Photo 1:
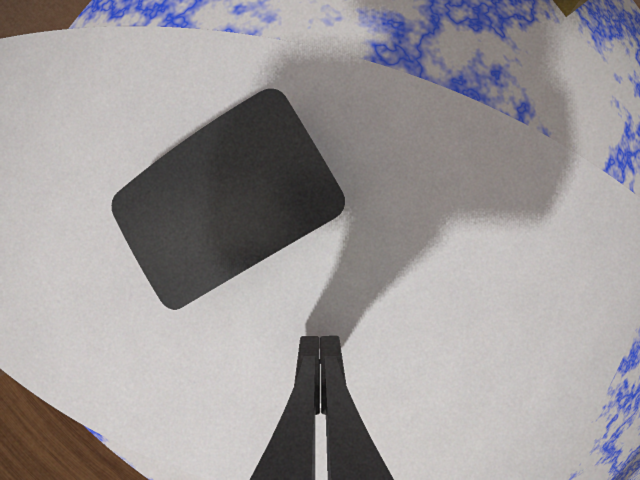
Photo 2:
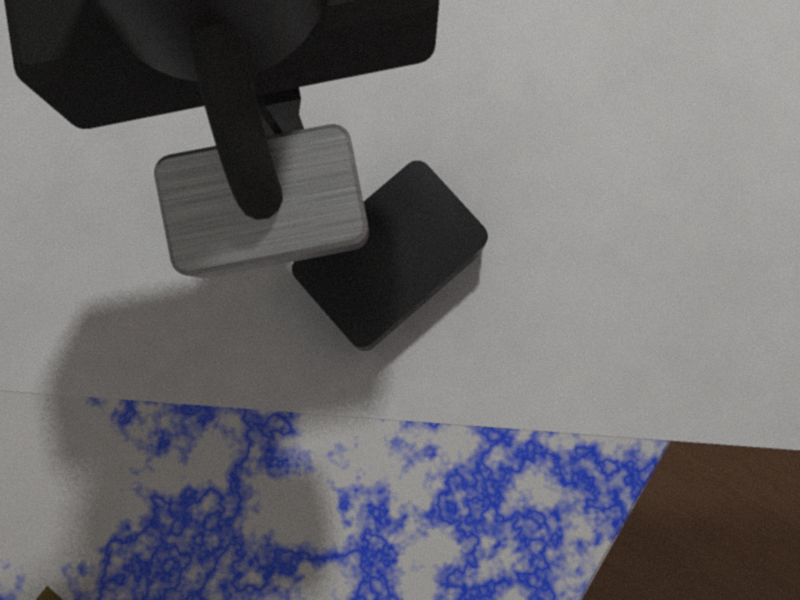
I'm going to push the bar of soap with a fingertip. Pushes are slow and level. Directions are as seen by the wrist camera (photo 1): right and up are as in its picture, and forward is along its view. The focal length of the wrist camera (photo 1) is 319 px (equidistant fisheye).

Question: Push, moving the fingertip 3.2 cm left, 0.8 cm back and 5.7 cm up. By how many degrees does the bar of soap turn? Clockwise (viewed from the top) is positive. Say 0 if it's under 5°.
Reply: 0

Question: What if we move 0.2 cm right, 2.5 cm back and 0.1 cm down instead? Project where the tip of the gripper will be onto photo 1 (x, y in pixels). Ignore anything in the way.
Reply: (325, 372)

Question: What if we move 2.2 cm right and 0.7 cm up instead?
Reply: (369, 333)

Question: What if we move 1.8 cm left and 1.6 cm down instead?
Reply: (282, 381)
